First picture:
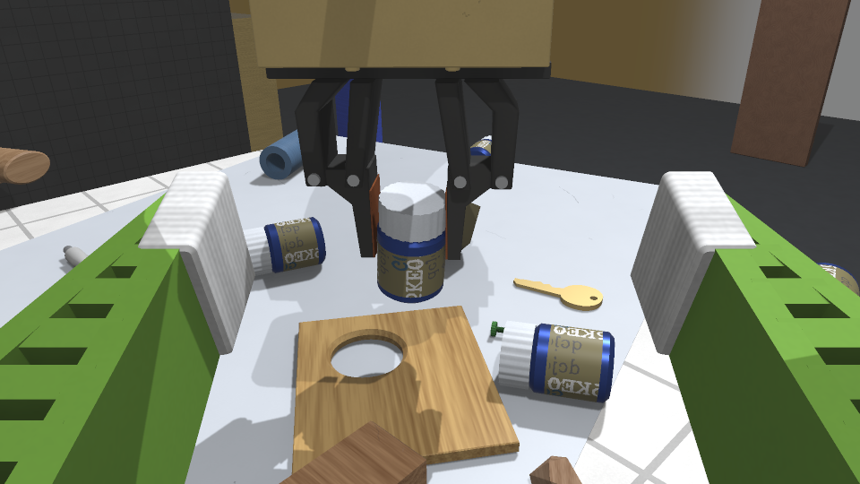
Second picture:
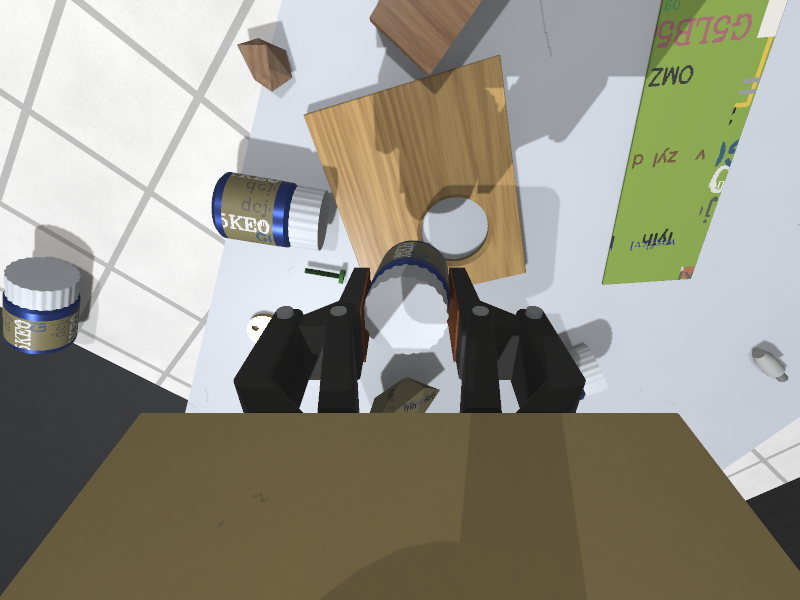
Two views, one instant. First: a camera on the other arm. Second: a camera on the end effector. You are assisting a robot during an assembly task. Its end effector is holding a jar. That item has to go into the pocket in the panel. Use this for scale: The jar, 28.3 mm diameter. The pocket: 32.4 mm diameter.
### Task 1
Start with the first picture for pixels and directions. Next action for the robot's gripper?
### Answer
Tilt the jar's tail end 3 degrees left and 9 degrees away from the camera, pivoting on its leading end. Move the jar 20.5 mm left and 1.5 mm toward the camera. Then guide it straight in.
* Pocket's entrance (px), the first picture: x=366, y=351
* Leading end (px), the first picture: x=410, y=285
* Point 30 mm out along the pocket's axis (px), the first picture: x=362, y=293
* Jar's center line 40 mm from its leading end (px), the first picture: x=413, y=204
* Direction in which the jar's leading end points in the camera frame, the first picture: [-0.05, 0.83, 0.56]
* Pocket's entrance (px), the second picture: x=455, y=232
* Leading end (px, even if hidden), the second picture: x=414, y=272
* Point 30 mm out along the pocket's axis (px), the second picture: x=462, y=259
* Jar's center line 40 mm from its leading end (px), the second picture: x=405, y=313
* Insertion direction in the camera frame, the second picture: [0.00, -0.53, 0.85]
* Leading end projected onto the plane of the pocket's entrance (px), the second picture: x=413, y=242
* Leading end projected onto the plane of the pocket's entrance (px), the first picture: x=412, y=346
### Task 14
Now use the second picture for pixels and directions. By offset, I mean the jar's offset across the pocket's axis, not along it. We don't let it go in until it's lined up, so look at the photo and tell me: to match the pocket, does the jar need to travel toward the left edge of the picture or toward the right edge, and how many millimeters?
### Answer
Toward the right edge, 20.4 mm
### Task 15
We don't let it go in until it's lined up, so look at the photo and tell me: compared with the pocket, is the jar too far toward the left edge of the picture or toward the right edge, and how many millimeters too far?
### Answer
Toward the left edge, 20.4 mm
